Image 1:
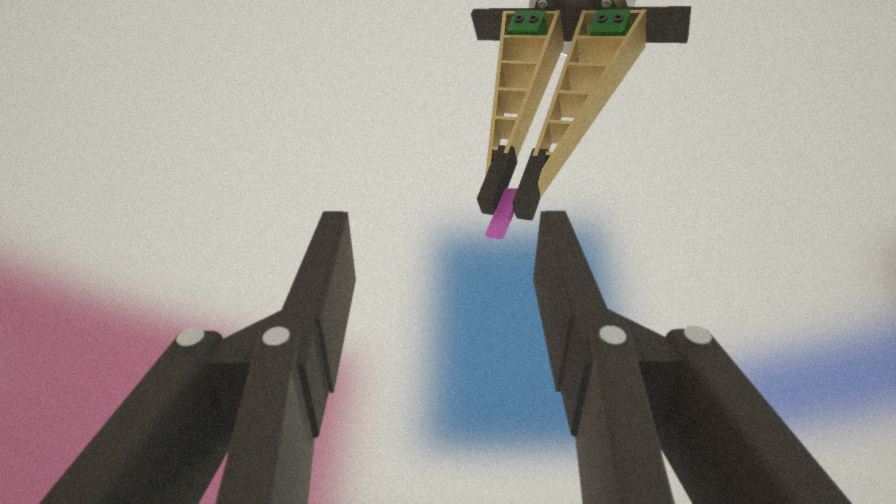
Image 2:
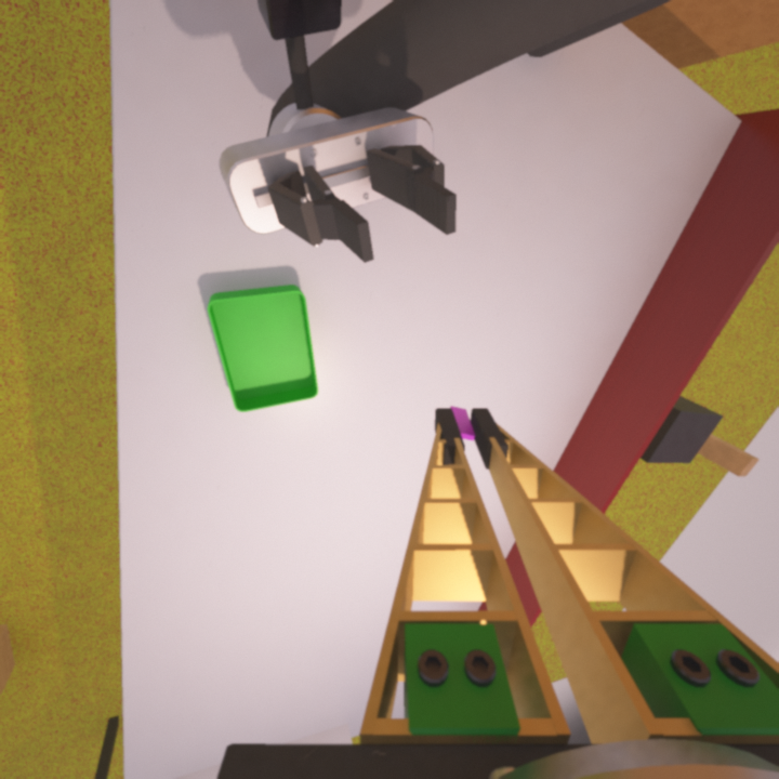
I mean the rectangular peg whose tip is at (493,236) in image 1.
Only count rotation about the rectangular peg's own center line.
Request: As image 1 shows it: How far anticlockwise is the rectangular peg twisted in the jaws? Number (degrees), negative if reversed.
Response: 13

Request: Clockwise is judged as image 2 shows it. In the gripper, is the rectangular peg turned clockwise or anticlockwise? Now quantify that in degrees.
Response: clockwise, 13°

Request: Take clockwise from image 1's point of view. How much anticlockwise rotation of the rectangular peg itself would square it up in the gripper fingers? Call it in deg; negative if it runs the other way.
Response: -13
